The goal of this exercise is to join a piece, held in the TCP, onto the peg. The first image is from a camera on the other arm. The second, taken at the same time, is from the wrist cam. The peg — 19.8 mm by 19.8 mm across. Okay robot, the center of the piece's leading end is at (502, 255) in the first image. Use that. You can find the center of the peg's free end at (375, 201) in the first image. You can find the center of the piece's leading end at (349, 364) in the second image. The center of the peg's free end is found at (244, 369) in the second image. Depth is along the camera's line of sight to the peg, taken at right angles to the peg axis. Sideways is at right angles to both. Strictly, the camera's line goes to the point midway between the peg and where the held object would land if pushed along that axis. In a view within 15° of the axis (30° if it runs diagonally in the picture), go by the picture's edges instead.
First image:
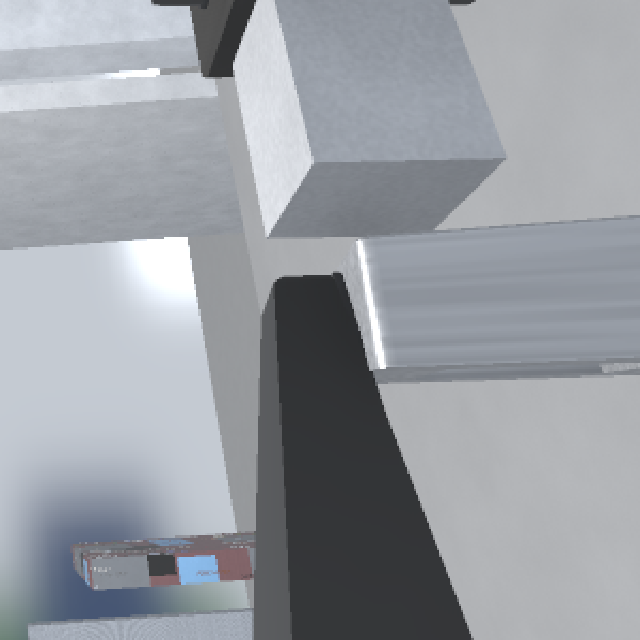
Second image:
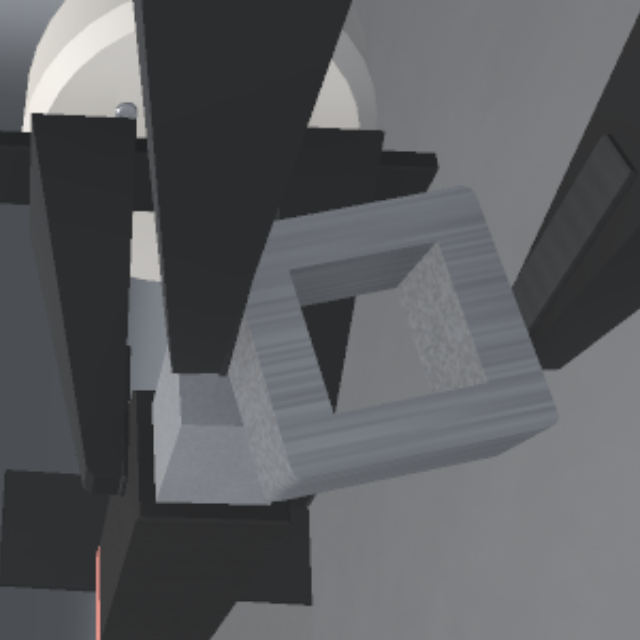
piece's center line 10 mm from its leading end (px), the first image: (524, 346)
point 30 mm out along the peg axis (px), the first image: (453, 482)
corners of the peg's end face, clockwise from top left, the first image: (313, 162), (507, 158), (428, 235), (266, 238)
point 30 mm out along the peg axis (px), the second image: (303, 226)
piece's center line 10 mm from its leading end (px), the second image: (378, 334)
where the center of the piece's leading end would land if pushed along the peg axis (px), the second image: (336, 386)
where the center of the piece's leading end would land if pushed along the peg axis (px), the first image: (486, 209)

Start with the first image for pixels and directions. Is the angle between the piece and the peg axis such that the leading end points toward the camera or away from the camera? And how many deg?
toward, 10°

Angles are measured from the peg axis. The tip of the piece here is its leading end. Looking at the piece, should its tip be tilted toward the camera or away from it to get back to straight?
away

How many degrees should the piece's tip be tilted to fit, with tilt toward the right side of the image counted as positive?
-5°

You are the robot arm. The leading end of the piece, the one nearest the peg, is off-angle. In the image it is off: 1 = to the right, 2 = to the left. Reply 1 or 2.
1

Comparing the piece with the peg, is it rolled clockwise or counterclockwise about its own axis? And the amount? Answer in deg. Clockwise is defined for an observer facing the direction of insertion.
counterclockwise, 14°

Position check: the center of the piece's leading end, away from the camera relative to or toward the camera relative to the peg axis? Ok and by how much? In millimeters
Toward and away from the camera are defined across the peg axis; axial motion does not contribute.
away, 8.7 mm

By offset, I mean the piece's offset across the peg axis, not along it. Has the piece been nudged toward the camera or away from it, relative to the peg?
Away from it

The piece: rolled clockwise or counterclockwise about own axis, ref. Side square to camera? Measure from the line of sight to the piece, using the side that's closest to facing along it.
clockwise

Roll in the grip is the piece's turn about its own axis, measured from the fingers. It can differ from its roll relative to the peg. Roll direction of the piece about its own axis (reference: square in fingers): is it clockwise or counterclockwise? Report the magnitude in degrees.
counterclockwise, 11°

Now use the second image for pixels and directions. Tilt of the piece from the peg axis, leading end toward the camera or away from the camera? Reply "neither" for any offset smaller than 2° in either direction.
away
